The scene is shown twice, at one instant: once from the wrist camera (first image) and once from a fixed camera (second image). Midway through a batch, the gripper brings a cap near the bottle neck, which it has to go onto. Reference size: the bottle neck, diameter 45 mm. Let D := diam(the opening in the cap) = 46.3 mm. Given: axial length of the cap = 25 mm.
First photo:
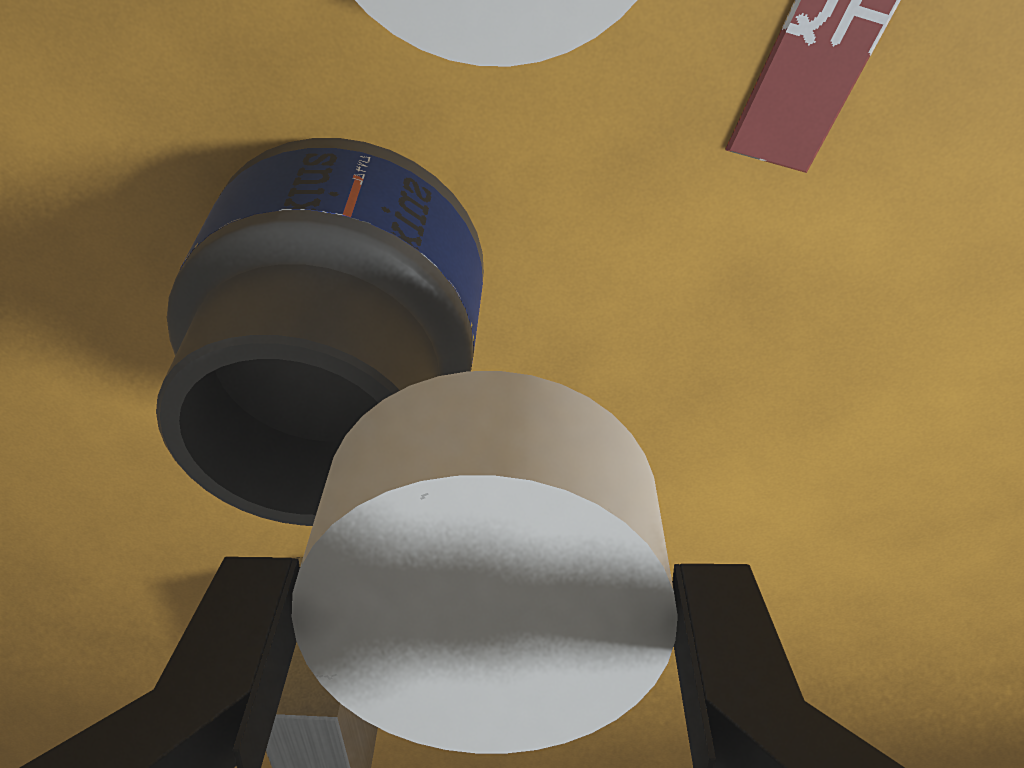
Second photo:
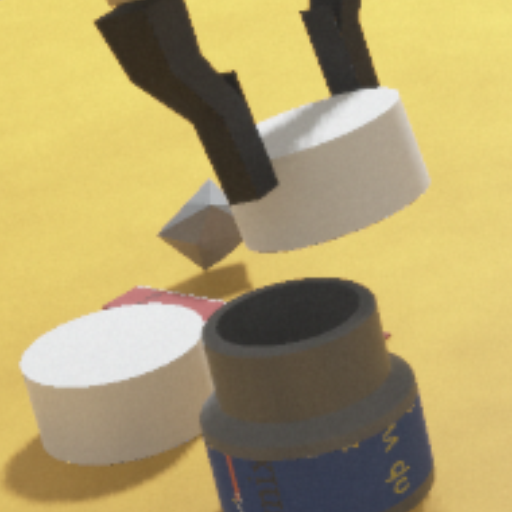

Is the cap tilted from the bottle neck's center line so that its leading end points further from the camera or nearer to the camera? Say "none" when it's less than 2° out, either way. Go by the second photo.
Nearer
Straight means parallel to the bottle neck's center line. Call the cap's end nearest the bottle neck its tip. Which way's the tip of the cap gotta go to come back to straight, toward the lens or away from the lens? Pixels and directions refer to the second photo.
Away
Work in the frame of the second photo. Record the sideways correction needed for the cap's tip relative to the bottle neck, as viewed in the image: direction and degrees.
Left, 8°
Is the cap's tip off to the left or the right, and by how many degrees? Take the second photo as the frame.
The right, 8°
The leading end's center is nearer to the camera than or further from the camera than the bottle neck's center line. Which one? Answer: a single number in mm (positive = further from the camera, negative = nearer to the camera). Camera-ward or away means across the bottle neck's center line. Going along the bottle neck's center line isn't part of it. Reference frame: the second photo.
28.9
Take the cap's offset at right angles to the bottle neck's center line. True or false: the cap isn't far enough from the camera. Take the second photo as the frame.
False
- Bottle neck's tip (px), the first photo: (291, 442)
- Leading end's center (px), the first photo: (491, 511)
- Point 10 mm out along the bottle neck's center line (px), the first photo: (277, 488)
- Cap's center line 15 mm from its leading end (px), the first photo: (487, 578)
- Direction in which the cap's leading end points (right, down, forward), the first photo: [0.02, -0.52, 0.85]
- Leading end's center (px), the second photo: (338, 212)
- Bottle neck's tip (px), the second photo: (288, 313)
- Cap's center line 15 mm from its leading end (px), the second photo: (318, 159)
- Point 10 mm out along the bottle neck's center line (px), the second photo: (279, 278)
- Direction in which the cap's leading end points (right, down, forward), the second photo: [0.29, 0.89, 0.35]
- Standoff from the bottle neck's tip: 12.8 mm
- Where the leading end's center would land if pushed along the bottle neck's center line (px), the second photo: (348, 256)
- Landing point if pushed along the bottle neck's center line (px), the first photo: (496, 451)
